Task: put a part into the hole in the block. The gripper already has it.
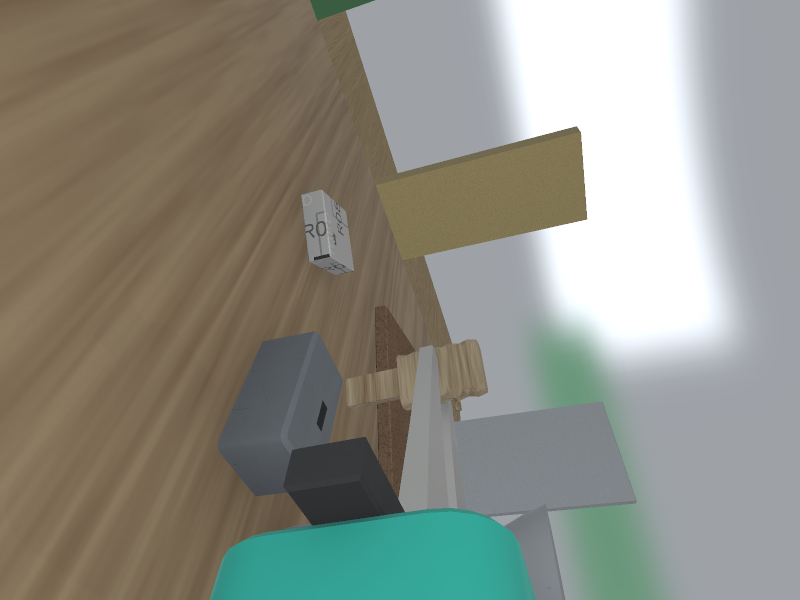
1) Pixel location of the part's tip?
(348, 394)
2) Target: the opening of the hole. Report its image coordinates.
(322, 415)
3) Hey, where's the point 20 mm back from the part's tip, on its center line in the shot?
(404, 382)
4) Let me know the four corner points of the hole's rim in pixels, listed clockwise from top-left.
(322, 400), (327, 408), (321, 431), (316, 423)
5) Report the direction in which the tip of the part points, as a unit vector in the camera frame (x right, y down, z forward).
[-0.93, 0.24, 0.26]
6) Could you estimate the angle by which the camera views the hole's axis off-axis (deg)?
66
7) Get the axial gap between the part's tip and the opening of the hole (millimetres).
12.1
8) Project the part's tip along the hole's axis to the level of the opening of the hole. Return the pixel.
(315, 399)
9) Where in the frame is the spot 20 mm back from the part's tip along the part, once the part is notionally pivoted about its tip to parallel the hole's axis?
(405, 385)
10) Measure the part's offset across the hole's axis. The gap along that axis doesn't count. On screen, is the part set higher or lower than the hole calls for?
higher
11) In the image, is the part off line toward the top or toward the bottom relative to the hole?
Toward the top
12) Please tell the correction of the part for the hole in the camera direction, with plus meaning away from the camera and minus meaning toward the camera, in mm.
+3.8 mm
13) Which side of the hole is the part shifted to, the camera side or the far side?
The camera side, 3.8 mm.
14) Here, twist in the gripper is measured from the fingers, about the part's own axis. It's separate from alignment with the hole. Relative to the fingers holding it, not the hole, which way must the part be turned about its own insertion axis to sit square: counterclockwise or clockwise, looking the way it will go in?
Clockwise
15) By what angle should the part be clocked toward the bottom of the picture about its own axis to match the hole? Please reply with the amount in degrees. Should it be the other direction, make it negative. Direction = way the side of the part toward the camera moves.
-25
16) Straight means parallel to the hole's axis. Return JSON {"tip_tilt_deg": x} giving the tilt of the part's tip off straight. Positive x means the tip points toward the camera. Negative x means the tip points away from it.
{"tip_tilt_deg": -3}
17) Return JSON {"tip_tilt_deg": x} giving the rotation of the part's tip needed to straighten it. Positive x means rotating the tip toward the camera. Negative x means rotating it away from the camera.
{"tip_tilt_deg": 3}
